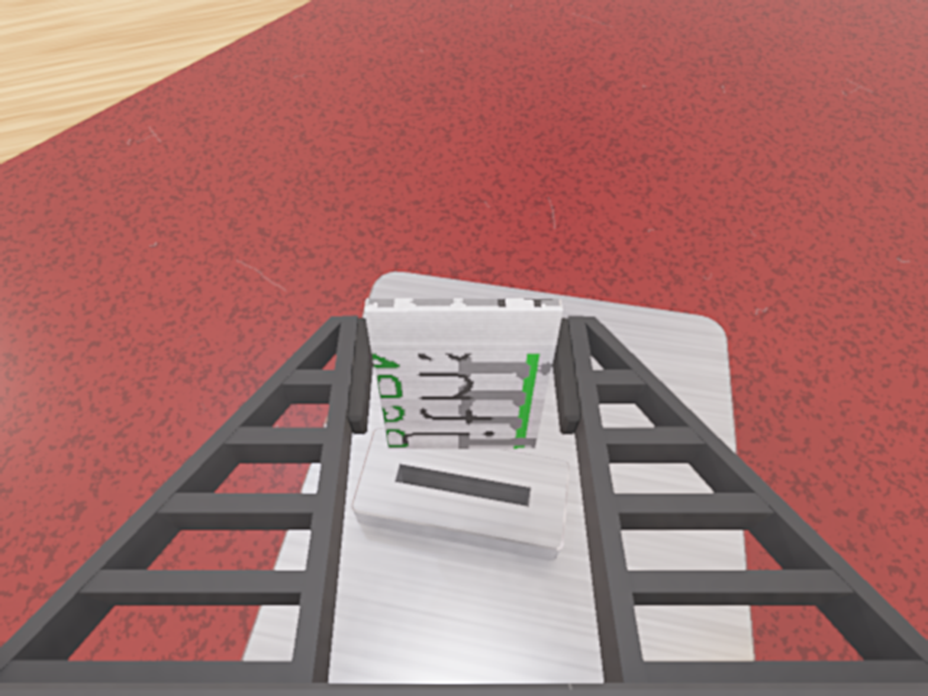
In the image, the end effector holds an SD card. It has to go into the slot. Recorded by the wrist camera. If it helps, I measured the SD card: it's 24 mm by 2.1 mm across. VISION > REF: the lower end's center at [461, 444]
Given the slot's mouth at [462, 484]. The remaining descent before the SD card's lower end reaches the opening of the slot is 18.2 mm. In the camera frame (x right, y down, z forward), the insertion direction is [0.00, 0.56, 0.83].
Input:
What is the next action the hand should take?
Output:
Tilt the SD card's top 7° nearer to the camera, pivoting on its lower end. Turn it 11° clockwise, as seen from its top. Then slide it straight in.
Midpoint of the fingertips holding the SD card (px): [462, 326]
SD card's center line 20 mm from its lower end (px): [462, 366]
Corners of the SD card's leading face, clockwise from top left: [389, 439], [534, 438], [535, 449], [388, 449]
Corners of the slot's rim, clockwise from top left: [399, 463], [531, 487], [529, 507], [394, 482]
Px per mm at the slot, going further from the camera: 5.0
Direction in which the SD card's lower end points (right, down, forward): [0.00, 0.66, 0.75]
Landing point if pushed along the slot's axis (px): [460, 485]
